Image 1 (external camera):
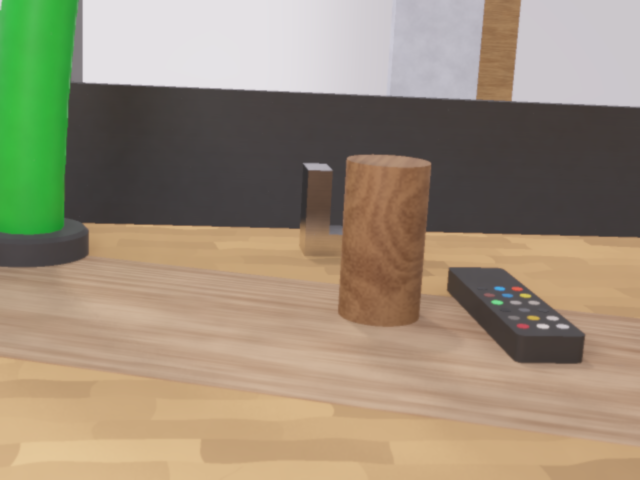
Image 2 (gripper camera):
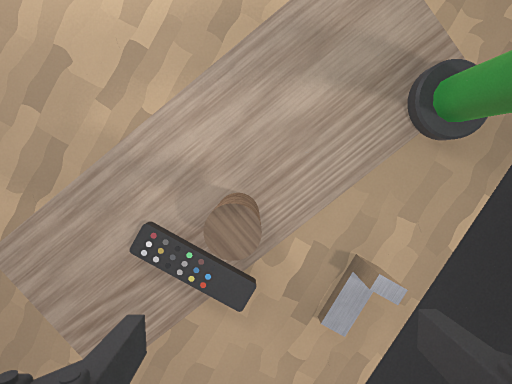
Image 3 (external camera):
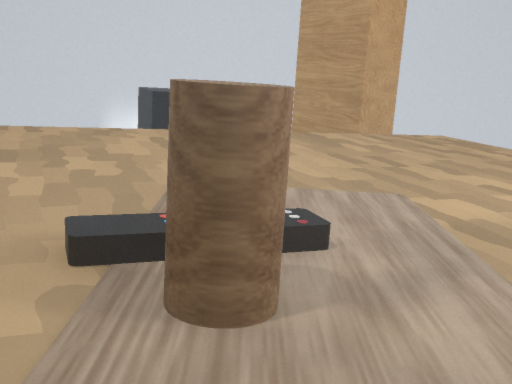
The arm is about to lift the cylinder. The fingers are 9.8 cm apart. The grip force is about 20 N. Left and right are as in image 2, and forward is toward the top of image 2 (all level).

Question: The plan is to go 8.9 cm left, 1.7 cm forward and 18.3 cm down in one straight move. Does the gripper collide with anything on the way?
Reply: Yes
